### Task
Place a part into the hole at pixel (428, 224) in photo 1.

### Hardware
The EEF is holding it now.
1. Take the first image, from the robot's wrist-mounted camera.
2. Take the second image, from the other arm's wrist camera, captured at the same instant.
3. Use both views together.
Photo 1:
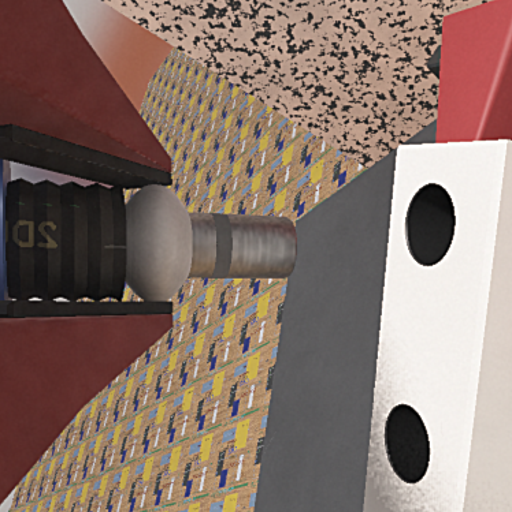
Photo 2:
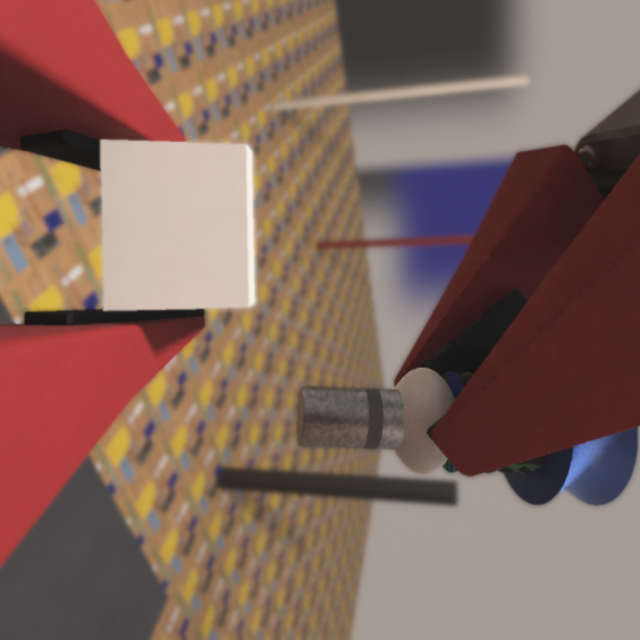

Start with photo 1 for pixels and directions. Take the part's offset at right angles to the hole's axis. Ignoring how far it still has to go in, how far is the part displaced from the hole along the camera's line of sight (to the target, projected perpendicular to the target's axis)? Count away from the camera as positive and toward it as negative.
+28.9 mm

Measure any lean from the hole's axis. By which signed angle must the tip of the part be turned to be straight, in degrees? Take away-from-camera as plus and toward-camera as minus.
+5°

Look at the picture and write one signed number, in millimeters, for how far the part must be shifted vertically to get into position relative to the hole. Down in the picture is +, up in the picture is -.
-4.4 mm
